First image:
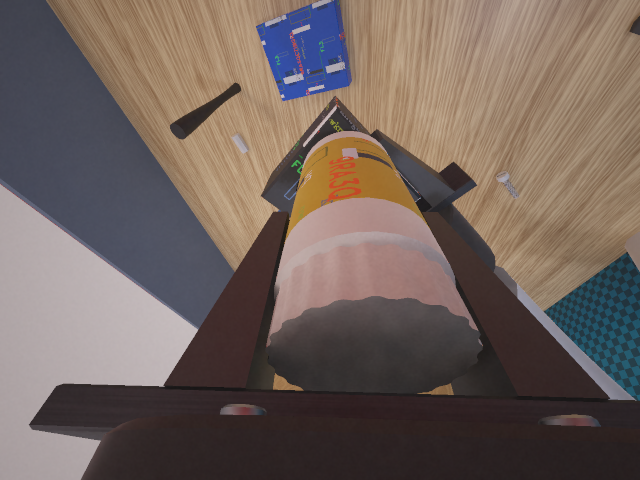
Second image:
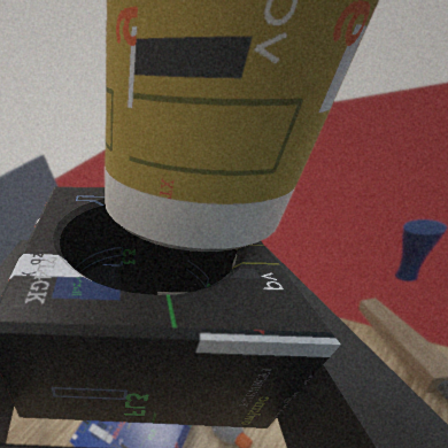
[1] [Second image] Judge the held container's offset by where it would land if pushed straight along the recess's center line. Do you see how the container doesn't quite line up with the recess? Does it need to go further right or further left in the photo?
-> It needs to go further left.
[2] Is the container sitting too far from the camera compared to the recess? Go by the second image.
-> Yes
